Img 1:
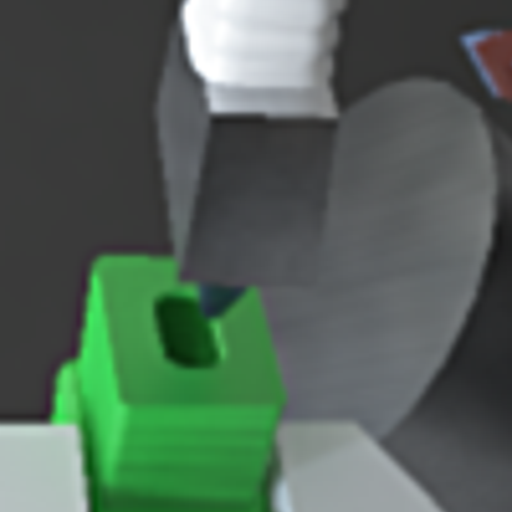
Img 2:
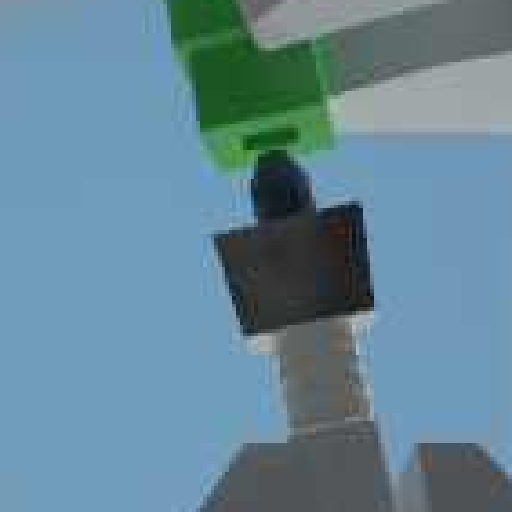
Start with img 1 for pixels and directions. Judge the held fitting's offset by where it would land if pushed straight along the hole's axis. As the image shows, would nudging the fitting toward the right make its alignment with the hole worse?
Yes
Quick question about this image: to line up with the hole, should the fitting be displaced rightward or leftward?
It should be displaced leftward.
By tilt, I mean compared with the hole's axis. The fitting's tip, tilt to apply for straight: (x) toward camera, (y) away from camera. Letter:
x
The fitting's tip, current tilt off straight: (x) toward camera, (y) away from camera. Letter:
y
